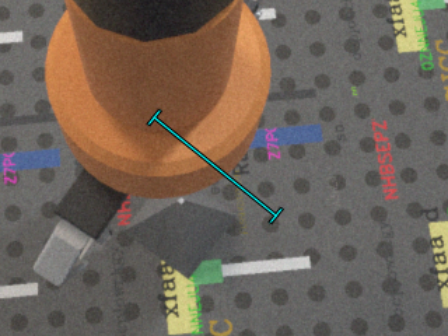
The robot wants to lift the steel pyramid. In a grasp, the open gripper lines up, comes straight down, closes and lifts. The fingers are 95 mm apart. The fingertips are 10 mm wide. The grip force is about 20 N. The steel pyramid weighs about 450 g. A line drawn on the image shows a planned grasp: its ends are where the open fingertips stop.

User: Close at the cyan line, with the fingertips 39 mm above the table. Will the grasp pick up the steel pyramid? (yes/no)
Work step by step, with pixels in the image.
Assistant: Open fingertips: (154, 117) and (276, 215)
Way in: clear.
Between the pads: nothing. They close 18 mm to the side of it.
Answer: no
